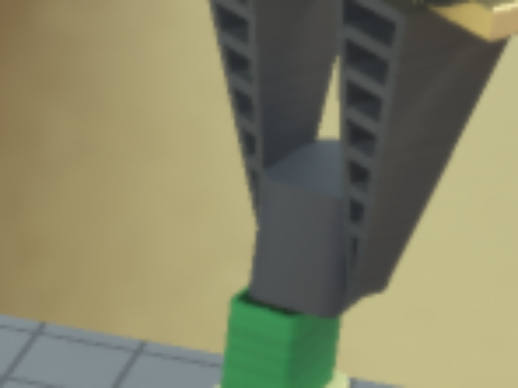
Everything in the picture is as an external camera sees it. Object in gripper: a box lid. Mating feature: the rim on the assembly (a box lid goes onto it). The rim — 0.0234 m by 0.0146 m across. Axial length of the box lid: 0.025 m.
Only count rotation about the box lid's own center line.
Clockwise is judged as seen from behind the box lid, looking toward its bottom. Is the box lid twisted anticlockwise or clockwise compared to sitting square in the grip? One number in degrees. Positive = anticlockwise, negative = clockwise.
+29.4

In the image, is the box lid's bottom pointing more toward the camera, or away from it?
Away
